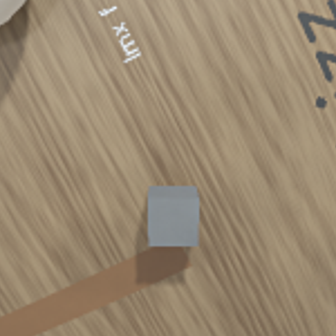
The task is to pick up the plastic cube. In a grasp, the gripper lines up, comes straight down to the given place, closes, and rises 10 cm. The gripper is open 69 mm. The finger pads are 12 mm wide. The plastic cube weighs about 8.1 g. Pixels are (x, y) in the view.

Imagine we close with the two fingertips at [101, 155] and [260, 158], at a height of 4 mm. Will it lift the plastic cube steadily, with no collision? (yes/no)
no
